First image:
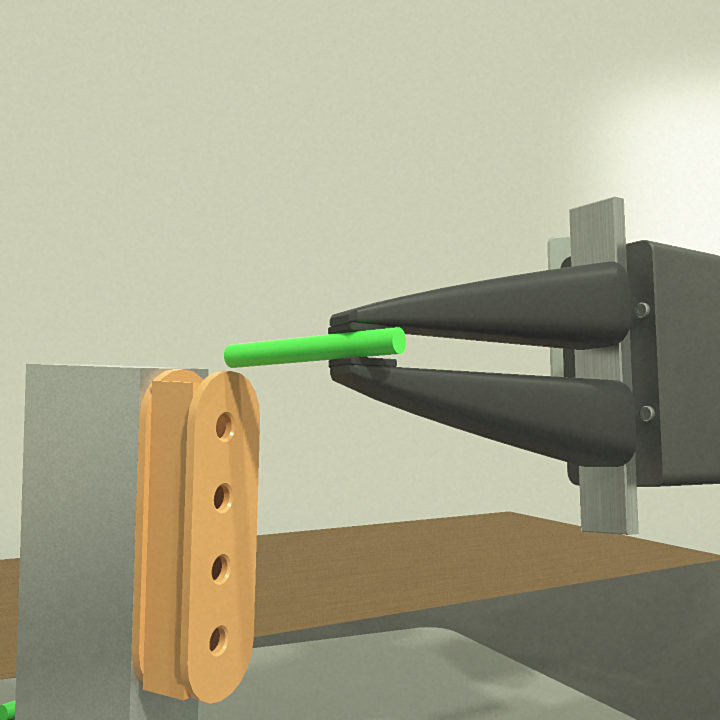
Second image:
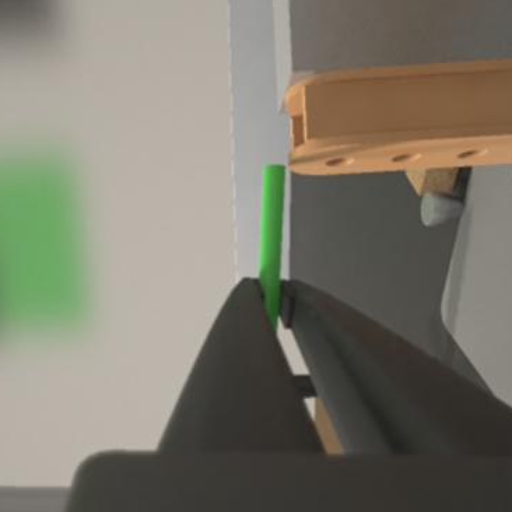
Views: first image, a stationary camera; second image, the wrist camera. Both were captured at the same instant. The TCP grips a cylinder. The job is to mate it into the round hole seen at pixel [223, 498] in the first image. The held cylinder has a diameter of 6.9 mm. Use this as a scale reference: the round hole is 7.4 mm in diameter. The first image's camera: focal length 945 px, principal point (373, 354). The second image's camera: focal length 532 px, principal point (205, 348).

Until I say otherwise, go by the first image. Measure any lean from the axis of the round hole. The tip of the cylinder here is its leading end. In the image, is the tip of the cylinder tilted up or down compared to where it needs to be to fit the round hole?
down
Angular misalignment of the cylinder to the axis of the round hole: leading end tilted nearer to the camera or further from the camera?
further
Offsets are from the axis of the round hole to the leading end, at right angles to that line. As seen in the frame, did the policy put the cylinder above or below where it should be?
Above
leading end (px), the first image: (231, 356)
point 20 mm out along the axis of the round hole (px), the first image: (279, 504)
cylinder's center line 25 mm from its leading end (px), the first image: (299, 350)
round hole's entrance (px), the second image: (405, 158)
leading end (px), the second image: (274, 166)
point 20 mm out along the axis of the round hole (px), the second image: (408, 222)
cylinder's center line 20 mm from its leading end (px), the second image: (271, 231)
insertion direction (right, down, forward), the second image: [-0.06, -1.00, -0.05]
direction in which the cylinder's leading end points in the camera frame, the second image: [0.03, -0.99, -0.10]
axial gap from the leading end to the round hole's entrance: 0.5 mm
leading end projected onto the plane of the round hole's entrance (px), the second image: (274, 165)
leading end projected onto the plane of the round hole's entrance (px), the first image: (230, 356)
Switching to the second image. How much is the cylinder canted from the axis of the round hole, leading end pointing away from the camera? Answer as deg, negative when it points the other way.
-1.8
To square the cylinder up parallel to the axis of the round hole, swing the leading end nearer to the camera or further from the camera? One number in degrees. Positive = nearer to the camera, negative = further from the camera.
-1.8
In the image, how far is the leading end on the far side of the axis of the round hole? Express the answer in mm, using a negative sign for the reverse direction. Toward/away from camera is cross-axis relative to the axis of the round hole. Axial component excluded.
-11.4
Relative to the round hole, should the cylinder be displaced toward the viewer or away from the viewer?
Away from the viewer
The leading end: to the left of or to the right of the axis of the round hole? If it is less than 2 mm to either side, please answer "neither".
left
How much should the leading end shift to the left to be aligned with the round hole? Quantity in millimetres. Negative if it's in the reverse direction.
-39.8
